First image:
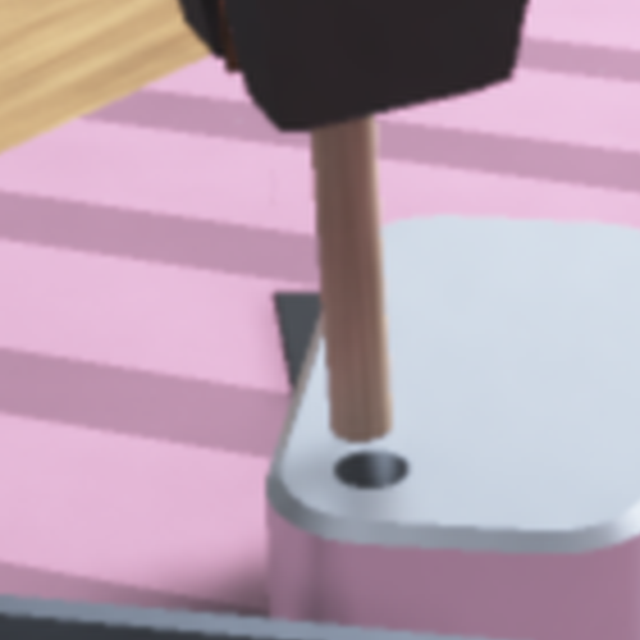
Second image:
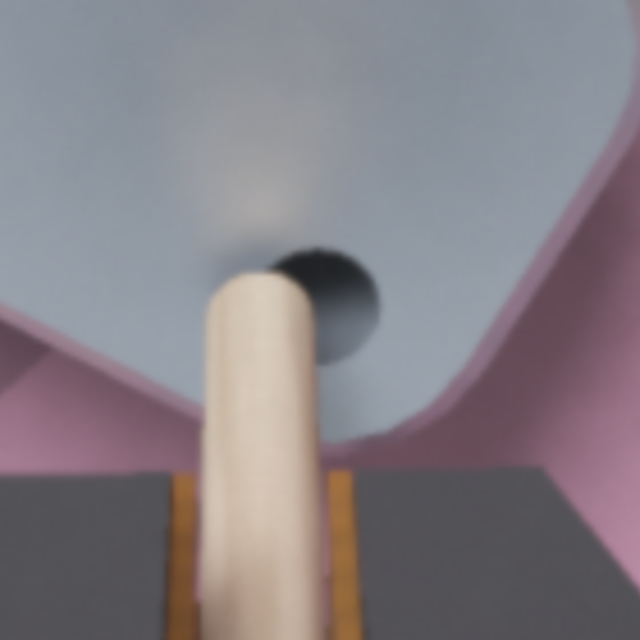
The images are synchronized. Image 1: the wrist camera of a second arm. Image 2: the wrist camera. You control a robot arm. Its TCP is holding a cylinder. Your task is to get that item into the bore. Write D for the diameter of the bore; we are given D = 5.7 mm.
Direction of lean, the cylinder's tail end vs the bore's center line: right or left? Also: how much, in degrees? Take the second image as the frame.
Right, 1°

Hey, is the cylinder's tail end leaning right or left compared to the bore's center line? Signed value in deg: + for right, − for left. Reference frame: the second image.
+1

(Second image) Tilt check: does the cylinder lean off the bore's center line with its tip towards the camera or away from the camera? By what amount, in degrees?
Towards, 3°

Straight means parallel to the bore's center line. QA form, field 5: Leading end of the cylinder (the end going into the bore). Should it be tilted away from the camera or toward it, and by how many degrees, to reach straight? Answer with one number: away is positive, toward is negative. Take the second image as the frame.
3°

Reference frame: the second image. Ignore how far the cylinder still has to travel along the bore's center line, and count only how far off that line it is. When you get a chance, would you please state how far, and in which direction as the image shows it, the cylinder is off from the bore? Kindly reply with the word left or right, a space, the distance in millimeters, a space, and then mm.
left 2.5 mm

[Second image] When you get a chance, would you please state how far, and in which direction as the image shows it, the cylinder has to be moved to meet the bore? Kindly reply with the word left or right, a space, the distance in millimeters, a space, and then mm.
right 2.5 mm
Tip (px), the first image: (361, 426)
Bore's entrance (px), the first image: (371, 469)
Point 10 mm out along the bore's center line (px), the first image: (369, 350)
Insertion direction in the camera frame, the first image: [0.00, 0.91, 0.41]
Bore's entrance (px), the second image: (317, 307)
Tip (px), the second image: (260, 322)
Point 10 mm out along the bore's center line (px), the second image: (317, 400)
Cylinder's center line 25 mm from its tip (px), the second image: (264, 612)
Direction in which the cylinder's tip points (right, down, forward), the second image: [0.01, -0.46, 0.89]
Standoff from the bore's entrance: 2.3 mm
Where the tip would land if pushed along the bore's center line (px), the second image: (260, 302)
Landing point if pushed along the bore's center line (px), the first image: (362, 452)

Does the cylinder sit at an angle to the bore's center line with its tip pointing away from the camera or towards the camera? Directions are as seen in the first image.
Away

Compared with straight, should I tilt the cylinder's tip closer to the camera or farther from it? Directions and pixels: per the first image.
Closer to the camera.
